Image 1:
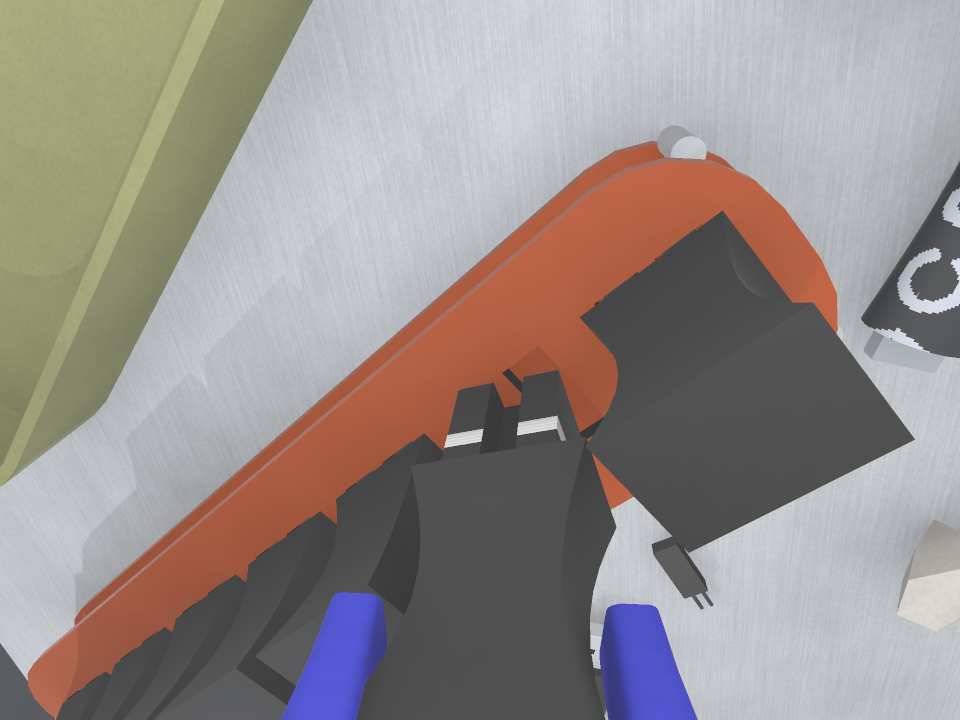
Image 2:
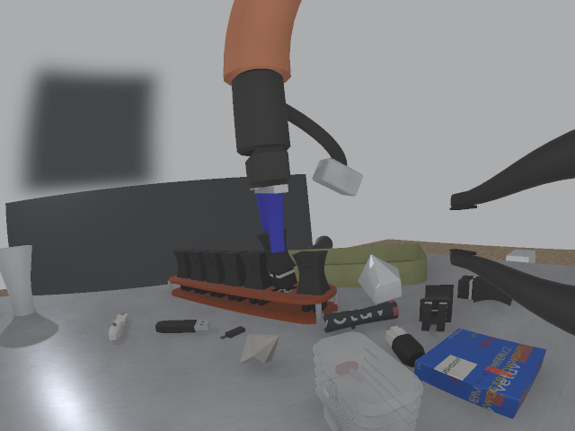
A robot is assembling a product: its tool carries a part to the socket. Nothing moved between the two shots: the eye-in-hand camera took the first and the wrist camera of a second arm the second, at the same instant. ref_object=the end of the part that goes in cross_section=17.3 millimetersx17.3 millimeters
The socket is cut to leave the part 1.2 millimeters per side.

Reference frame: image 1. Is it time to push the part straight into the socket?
Not yet. Swing the part's back end 9° nearer to the camera, pivoting on its tip. Twist it 25° anticlockwise, as seen from its back end. Shift the part 1.6 mm to the right and 1.6 mm further from the camera. Then push it straight in.
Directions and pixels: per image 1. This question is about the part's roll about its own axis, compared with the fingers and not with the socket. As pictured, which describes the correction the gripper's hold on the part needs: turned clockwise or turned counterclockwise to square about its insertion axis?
It needs to be turned clockwise.
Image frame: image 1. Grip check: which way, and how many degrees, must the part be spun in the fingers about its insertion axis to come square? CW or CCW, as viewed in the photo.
CW 20°
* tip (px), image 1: (523, 415)
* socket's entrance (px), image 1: (532, 415)
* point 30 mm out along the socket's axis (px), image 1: (520, 537)
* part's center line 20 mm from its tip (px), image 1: (513, 507)
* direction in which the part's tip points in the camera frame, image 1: [0.13, -0.59, 0.80]
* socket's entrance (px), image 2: (284, 288)
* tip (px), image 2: (285, 285)
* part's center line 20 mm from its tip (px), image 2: (280, 266)
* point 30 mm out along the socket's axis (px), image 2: (281, 258)
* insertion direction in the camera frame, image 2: [0.10, 0.99, 0.02]
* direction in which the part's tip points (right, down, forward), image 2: [0.25, 0.97, 0.06]
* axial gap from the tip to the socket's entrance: 2.9 mm
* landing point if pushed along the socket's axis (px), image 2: (285, 288)
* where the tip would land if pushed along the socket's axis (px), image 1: (524, 407)
